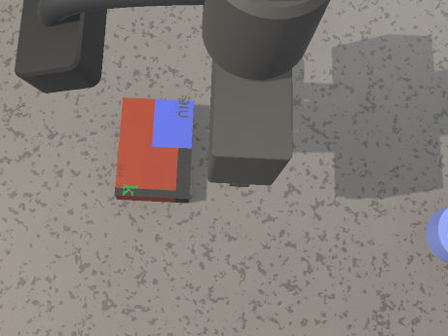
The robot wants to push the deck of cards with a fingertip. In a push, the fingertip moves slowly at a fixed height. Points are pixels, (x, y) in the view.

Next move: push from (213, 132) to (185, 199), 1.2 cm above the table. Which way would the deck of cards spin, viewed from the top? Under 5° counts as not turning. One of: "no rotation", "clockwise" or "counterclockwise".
clockwise
